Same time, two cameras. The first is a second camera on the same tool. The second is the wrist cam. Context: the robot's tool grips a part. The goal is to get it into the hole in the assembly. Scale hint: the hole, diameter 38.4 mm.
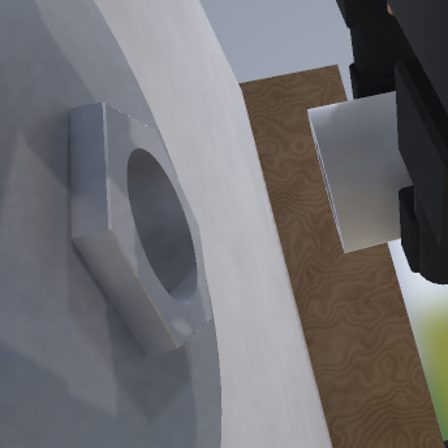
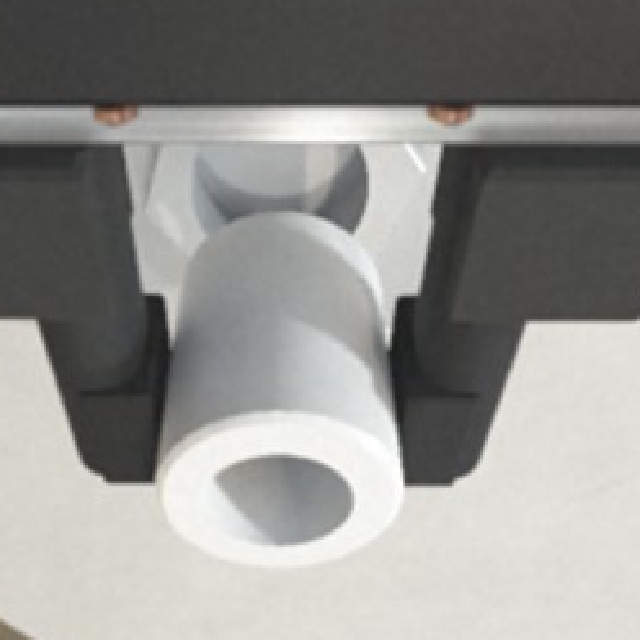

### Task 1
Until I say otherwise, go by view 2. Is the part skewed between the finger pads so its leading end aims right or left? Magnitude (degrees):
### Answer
0°
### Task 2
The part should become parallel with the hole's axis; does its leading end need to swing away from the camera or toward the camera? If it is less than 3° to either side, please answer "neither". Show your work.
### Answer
Leading end at (279, 303)
30 mm back along its center line: (278, 423)
If it were straight, that would be at (278, 423)
The difference has a component of 0.0 px away from the camera
At about 4.34 px/mm, that's 0.0 / 4.34 = 0.0 mm
Its rear end leans asin(0.0 / 30) = 0° that way
So: neither
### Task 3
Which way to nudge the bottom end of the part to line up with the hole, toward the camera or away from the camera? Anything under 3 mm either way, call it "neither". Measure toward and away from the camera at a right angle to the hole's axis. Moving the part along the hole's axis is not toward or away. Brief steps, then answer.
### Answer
View 2: leading end at (279, 303), hole at (279, 194)
View 1: leading end at (326, 183), hole at (166, 227)
Let g be the gap along the axis, d the offset away from view 2's camera, and s the offset to the right in view 2
s ≈ 0.1 mm
In view 2 it looks 18.3 mm out along the axis: 0.51 g + 0.86 d = 18.3
In view 1 it looks 37.5 mm out along the axis: 0.96 g + 0.21 d + 0.19 s = 37.5
Solving: g = 39.5 mm, d = -2.2 mm
So: neither
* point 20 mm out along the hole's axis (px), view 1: (250, 207)
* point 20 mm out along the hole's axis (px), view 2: (279, 249)
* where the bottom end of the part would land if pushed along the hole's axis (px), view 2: (280, 185)
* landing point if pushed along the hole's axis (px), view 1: (163, 221)
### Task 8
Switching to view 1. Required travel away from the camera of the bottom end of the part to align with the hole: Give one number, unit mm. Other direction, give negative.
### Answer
1.4
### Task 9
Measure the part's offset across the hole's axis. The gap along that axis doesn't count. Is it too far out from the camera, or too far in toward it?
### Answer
Too far in toward the camera, 1.4 mm.
